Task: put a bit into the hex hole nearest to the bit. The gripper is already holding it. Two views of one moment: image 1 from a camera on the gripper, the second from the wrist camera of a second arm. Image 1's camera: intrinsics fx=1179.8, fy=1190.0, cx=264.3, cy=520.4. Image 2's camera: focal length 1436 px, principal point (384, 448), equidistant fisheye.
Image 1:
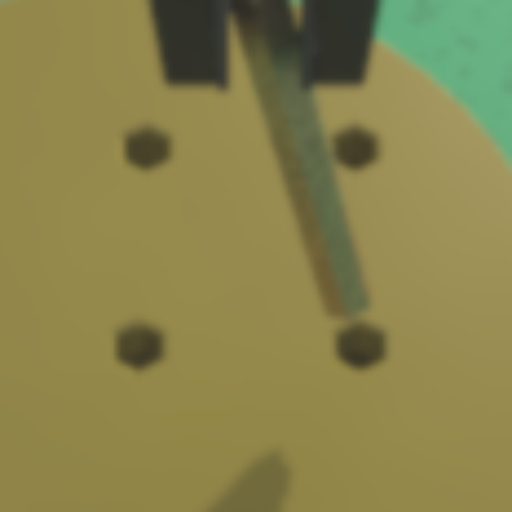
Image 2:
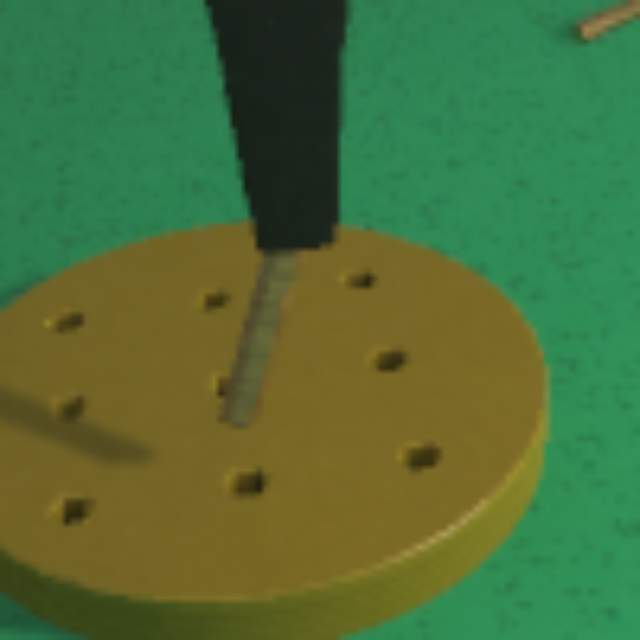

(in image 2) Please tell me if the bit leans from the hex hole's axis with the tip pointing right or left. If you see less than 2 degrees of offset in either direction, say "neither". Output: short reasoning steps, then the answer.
Tip at (236, 423)
30 mm back along its center line: (278, 273)
If it were straight, that would be at (220, 290)
The difference has a component of 60.7 px right
At about 5.55 px/mm, that's 60.7 / 5.55 = 10.9 mm
Its top leans asin(10.9 / 30) = 21° that way, so its tip points left
=> left
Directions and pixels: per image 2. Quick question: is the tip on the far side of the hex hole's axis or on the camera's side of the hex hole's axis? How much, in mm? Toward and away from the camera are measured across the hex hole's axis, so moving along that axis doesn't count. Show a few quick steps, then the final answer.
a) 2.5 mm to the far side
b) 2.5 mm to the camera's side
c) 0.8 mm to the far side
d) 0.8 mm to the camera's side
Image 2: tip at (236, 423), hex hole at (246, 482)
Image 1: tip at (349, 305), hex hole at (360, 346)
Let g be the gap along the axis, d the offset away from image 2's camera, and s the offset to the right in image 2
s ≈ -0.3 mm
In image 2 it looks 11.3 mm out along the axis: 0.76 g + 0.65 d = 11.3
In image 1 it looks -2.4 mm across the axis (right is positive): -0.99 d - 0.14 s = -2.4
Solving: g = 12.8 mm, d = 2.5 mm
=> a
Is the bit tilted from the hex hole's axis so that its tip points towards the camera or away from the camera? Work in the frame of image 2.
towards
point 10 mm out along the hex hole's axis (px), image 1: (365, 313)
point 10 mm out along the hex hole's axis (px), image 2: (240, 441)
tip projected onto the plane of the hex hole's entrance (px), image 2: (243, 474)
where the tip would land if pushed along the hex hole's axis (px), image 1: (343, 347)
